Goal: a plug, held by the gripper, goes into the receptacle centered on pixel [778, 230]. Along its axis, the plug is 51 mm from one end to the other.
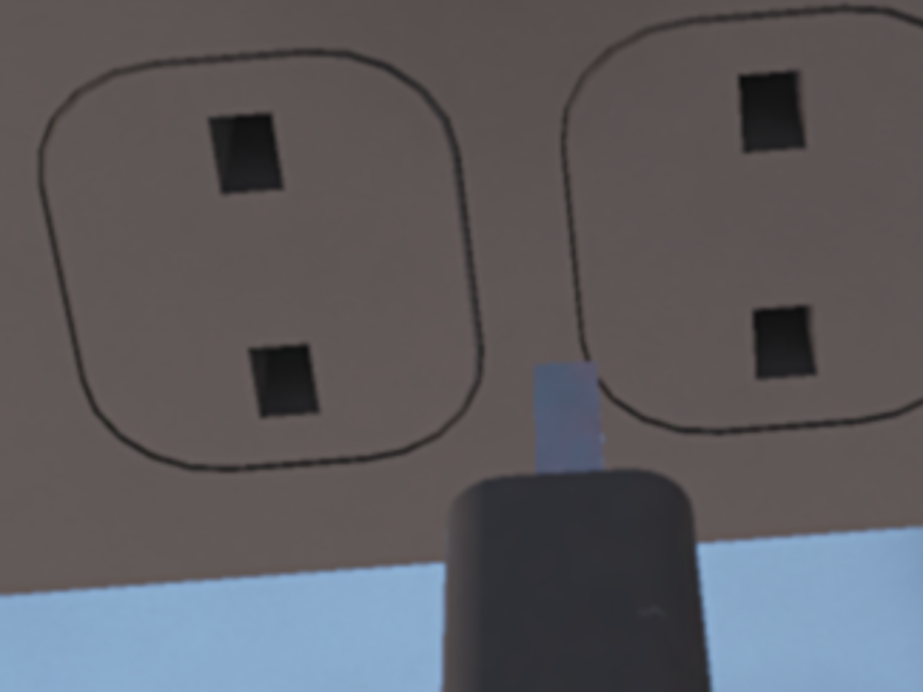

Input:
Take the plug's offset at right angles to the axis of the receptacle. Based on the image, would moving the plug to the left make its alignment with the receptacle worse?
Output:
Yes
